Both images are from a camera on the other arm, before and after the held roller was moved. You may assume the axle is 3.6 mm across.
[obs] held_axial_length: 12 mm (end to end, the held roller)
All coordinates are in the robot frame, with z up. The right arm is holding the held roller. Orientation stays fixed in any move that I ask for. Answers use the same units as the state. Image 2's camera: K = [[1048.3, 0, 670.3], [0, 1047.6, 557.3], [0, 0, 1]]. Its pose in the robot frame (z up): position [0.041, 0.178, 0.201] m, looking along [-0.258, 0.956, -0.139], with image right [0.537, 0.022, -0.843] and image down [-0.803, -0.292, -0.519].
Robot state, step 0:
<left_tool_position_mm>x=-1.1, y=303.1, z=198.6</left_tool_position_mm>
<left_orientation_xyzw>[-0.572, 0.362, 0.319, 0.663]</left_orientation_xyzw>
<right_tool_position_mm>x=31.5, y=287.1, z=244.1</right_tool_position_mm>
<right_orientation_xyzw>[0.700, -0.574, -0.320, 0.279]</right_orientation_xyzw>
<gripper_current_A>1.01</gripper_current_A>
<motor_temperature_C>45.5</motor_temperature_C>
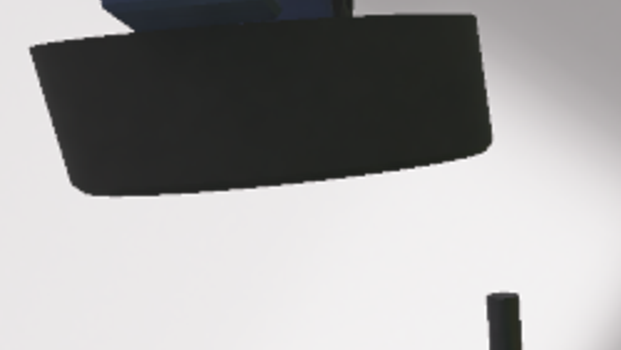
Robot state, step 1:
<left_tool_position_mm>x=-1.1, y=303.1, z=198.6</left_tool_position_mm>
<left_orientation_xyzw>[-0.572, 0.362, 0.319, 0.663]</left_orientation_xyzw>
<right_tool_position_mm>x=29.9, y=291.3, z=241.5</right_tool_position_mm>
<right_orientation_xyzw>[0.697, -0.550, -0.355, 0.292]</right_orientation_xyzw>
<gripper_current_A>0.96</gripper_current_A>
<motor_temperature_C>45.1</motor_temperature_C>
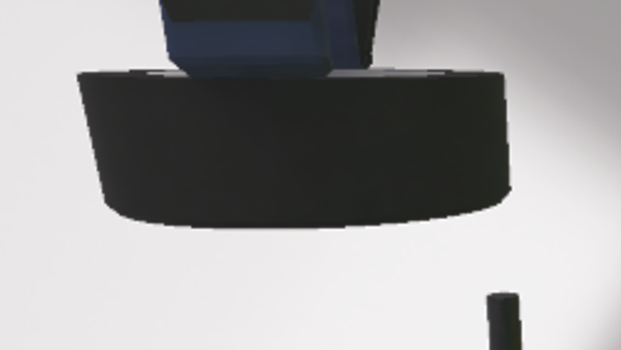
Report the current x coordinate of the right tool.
29.9 mm
